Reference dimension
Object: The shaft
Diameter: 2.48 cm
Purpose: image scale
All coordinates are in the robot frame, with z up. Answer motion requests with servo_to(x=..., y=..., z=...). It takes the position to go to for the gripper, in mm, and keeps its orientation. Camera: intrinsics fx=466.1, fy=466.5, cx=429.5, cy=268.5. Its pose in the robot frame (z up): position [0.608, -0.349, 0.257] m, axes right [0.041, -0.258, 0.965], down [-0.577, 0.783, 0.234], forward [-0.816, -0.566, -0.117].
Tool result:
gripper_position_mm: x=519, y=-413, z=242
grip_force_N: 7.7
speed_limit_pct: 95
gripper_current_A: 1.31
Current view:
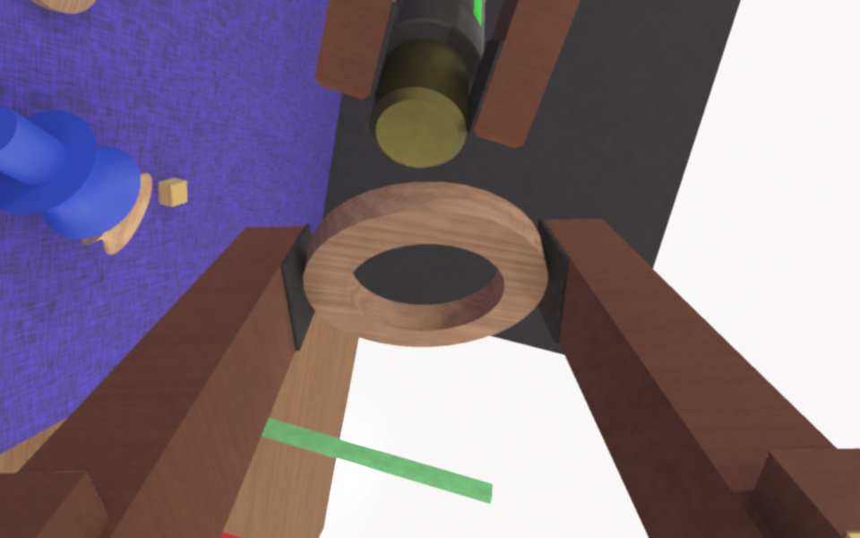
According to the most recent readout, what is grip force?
7.7 N

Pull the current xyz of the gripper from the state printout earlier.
x=519, y=-413, z=242
